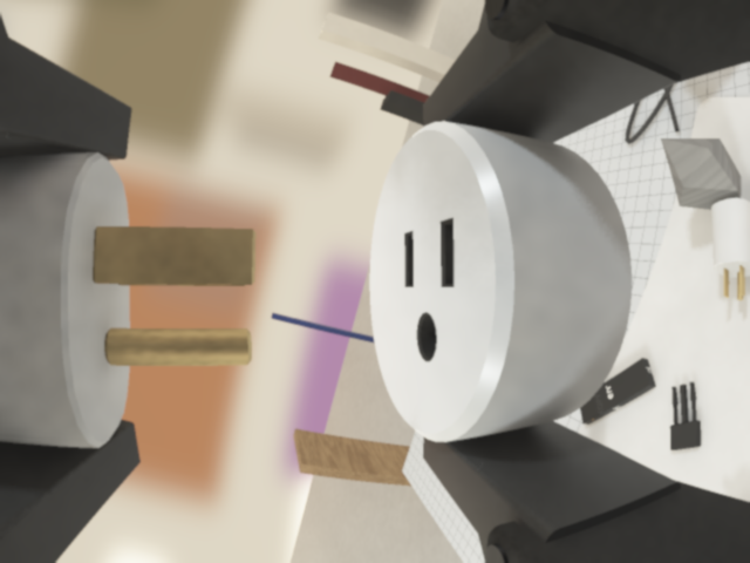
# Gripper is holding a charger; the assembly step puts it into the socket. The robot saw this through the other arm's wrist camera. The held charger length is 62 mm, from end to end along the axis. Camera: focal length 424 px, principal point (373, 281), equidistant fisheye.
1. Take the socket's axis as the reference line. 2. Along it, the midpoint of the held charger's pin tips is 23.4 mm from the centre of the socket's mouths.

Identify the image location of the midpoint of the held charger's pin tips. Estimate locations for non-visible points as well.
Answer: (250, 301)
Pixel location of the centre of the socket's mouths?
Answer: (426, 294)
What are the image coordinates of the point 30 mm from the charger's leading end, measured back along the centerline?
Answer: (31, 299)
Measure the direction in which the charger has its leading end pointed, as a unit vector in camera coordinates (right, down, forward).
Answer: [0.93, 0.01, 0.37]
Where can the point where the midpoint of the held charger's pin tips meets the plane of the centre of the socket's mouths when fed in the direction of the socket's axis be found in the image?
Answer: (419, 299)
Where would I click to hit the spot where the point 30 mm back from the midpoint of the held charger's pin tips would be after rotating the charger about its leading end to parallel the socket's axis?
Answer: (38, 300)
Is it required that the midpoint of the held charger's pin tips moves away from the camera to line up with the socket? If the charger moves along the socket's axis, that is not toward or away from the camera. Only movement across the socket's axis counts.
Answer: no
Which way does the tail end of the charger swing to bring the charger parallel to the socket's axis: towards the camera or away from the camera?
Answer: away
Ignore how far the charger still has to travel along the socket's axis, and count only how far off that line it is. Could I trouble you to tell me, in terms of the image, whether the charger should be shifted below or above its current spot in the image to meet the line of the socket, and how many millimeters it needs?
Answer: Above, 1 mm
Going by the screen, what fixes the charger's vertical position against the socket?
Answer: Bring it higher
